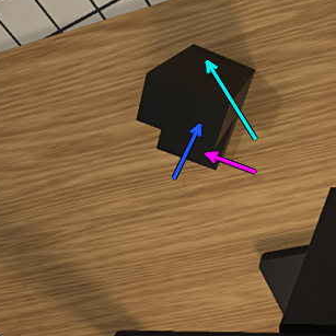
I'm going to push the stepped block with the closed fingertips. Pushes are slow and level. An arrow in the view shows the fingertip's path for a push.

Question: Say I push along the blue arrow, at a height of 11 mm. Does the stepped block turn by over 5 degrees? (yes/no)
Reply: no
